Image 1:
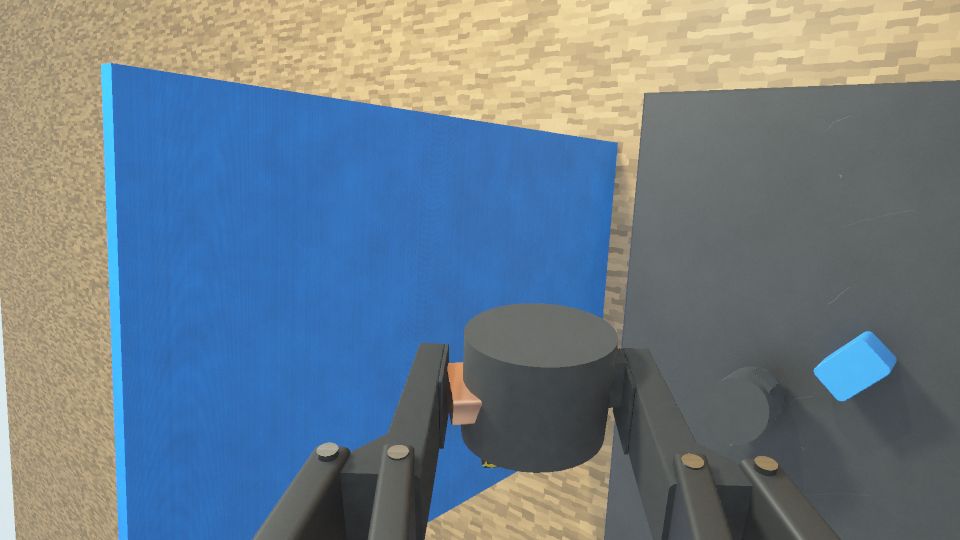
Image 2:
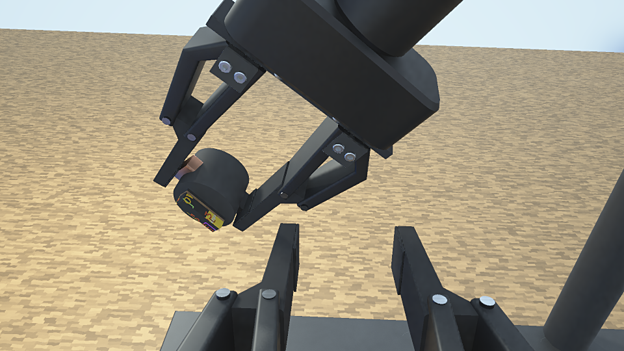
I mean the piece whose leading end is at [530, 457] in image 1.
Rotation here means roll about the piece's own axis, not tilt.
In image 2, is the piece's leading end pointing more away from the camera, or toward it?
Toward
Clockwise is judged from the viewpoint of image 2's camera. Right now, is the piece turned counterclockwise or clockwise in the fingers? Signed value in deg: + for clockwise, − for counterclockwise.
11.2
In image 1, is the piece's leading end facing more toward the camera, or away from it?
Away
